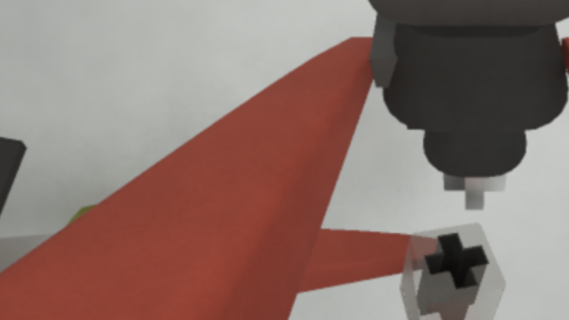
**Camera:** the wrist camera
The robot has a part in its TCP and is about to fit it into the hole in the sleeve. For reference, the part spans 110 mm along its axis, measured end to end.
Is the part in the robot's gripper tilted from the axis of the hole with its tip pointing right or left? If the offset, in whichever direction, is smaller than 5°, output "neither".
right
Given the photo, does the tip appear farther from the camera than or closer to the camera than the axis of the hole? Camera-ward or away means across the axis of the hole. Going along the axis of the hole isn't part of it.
farther
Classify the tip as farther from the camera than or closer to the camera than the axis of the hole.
farther
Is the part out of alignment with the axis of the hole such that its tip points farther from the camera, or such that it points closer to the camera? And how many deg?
farther, 18°
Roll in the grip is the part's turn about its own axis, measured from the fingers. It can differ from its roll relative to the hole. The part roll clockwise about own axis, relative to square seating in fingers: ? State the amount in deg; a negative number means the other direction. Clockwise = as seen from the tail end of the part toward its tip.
0
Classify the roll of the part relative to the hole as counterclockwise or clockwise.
clockwise
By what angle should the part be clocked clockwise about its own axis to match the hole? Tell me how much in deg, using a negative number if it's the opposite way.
-18
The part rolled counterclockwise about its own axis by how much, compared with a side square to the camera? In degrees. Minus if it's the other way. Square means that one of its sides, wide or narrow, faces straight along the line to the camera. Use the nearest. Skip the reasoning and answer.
1
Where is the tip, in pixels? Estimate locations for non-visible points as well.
(474, 183)
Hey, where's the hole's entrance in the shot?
(456, 259)
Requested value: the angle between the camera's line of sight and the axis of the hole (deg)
37°
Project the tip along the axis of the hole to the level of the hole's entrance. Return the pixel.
(457, 243)
